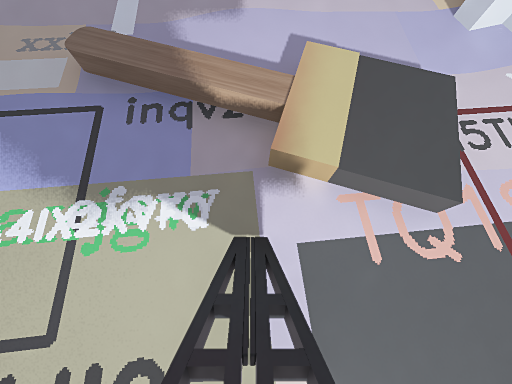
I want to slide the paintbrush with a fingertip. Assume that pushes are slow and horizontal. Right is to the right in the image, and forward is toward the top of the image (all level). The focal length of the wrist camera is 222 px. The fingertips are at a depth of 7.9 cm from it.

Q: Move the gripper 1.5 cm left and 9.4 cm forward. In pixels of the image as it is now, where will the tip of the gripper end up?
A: (224, 58)

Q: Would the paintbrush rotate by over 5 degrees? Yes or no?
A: Yes
